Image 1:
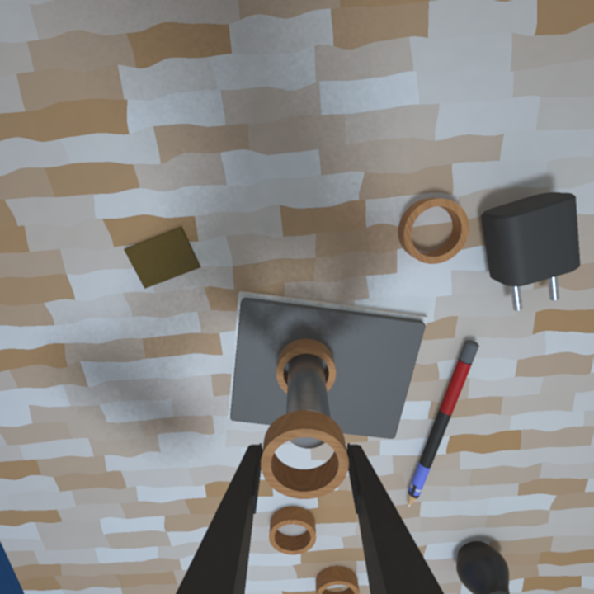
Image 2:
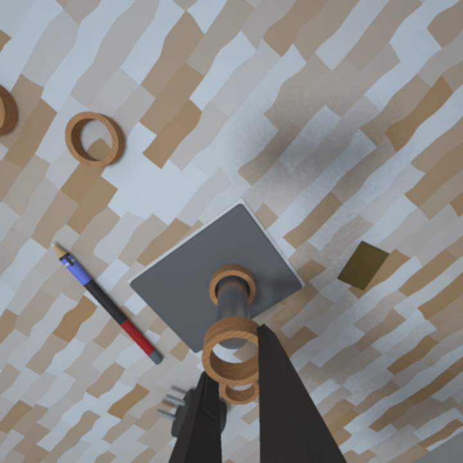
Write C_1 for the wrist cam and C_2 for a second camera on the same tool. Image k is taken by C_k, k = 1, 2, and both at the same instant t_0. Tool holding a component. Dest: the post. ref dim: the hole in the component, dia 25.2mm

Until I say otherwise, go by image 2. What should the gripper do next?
It's lined up and straight, so guide it straight on.
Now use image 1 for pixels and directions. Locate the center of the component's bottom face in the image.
(304, 444)
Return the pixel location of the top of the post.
(308, 431)
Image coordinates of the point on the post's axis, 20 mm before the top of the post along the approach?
(310, 469)
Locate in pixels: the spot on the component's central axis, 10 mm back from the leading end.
(304, 463)
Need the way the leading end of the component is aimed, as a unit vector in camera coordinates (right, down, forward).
[0.00, -0.31, 0.95]
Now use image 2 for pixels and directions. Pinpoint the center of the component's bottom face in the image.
(235, 343)
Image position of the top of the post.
(232, 336)
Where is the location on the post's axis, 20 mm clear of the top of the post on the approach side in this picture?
(233, 365)
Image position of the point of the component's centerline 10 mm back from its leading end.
(236, 357)
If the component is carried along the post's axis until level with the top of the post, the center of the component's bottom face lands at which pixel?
(235, 333)
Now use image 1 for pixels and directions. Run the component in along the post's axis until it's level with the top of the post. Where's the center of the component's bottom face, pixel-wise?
(303, 432)
